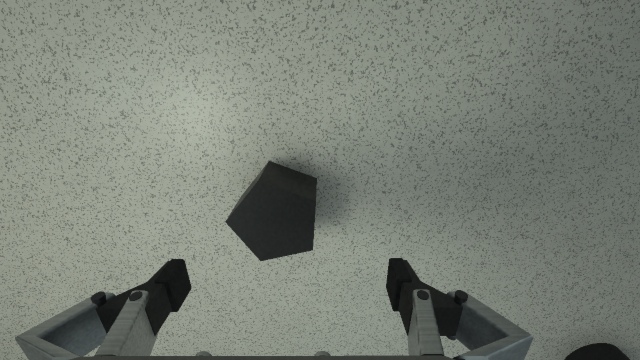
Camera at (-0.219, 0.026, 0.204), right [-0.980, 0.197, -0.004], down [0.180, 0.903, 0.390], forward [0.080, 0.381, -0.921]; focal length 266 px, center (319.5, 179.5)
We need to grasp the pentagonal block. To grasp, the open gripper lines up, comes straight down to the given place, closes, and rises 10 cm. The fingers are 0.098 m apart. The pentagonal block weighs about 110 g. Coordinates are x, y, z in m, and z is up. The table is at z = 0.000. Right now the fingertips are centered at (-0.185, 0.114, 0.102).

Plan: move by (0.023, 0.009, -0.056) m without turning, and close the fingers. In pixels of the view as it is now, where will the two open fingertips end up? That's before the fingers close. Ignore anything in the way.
(198, 231) and (336, 230)

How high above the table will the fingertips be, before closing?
0.045 m

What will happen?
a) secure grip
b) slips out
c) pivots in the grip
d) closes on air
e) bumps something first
d
